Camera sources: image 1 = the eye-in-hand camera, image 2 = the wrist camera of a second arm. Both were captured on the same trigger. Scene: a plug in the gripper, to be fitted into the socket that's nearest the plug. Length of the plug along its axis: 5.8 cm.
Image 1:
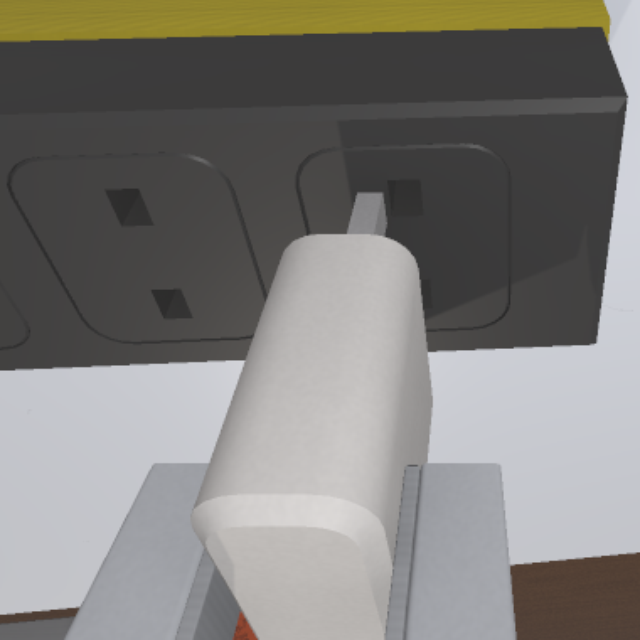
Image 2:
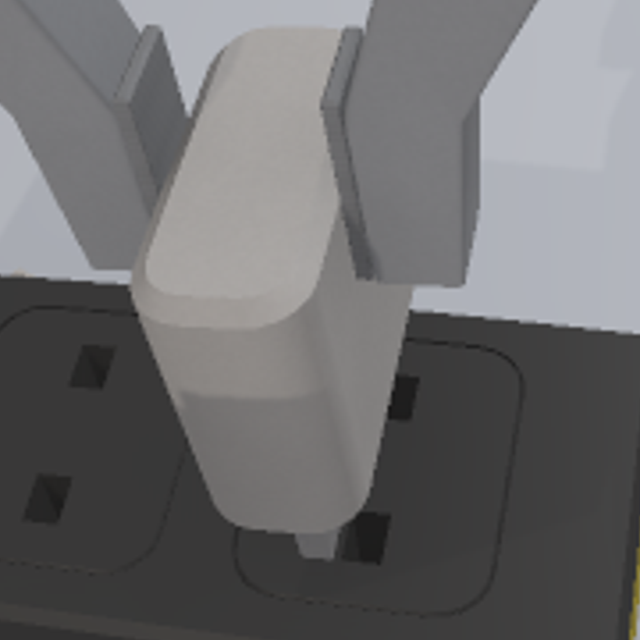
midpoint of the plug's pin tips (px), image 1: (380, 256)
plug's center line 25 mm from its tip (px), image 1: (357, 373)
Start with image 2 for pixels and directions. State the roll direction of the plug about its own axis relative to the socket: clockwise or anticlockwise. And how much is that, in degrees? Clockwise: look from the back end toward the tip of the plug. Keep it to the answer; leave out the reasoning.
0°
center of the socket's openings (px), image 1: (411, 249)
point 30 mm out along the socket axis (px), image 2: (363, 322)
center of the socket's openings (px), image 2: (381, 465)
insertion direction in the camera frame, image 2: [0.03, 0.51, 0.86]
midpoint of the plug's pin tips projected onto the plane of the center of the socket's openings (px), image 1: (380, 255)
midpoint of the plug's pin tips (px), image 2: (339, 467)
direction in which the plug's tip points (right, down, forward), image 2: [0.08, 0.51, 0.85]
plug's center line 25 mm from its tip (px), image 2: (308, 349)
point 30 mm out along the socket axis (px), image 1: (402, 393)
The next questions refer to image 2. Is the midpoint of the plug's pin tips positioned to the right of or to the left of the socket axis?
left
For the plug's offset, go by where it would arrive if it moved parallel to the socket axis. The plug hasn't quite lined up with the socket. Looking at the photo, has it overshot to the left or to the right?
It has overshot to the left.
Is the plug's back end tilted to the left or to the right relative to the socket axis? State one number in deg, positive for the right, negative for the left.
-3
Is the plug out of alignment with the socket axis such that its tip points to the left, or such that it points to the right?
right
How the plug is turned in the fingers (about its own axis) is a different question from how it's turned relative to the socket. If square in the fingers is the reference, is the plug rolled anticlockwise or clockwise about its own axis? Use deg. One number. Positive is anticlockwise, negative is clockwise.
0
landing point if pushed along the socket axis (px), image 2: (339, 468)
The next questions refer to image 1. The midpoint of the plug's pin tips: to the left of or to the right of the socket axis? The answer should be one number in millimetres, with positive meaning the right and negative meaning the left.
-5
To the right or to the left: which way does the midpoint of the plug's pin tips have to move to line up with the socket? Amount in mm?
5 mm right
